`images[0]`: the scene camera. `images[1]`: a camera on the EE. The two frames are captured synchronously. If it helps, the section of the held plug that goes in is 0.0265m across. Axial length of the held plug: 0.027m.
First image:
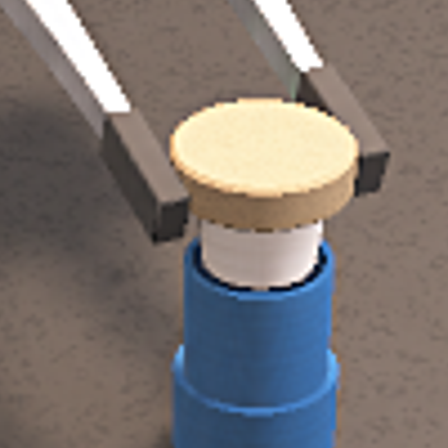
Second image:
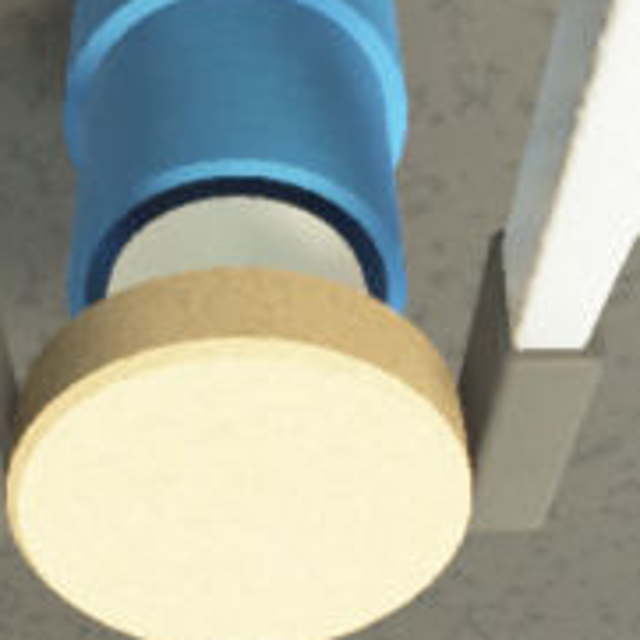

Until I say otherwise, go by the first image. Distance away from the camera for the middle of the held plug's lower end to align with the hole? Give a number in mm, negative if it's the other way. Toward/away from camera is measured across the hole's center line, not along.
0.0

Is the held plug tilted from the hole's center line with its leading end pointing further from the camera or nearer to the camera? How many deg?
0°
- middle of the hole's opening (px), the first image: (258, 258)
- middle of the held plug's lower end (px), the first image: (258, 257)
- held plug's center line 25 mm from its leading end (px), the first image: (262, 150)
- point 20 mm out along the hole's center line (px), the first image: (261, 172)
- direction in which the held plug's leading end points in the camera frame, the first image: [0.01, 0.80, 0.59]
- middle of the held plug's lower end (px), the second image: (236, 301)
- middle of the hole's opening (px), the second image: (236, 299)
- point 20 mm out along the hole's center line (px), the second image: (238, 458)
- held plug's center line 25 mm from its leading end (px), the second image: (238, 504)
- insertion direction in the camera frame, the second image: [0.00, -0.76, 0.65]
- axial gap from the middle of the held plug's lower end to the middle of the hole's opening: 0.2 mm
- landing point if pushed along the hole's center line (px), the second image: (236, 299)
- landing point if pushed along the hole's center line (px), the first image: (258, 258)
